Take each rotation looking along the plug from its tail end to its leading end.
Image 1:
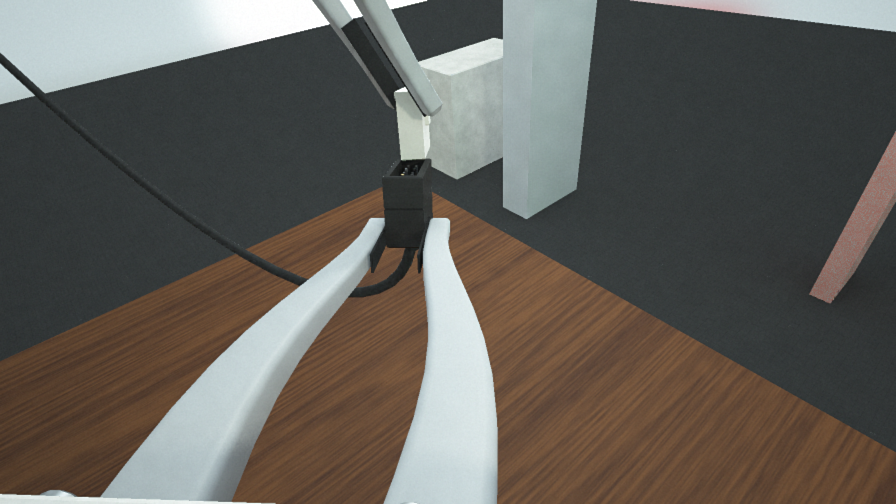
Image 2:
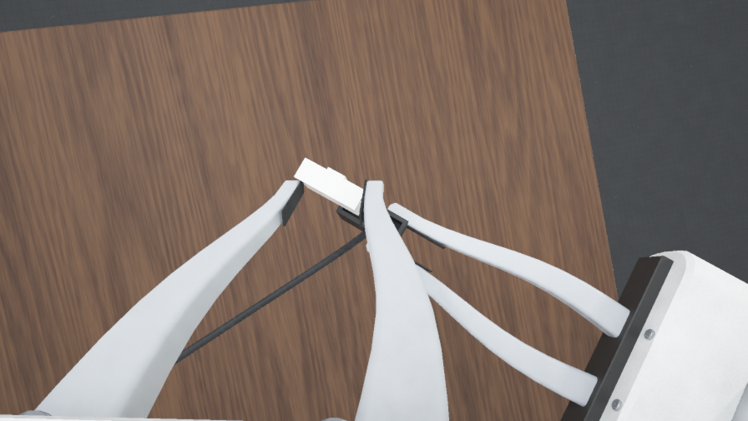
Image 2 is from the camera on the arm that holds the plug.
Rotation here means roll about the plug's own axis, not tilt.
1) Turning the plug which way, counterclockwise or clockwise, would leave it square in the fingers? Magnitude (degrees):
counterclockwise, 29°
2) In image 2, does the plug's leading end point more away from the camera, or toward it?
away
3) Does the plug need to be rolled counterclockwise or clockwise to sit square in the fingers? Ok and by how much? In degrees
counterclockwise, 29°
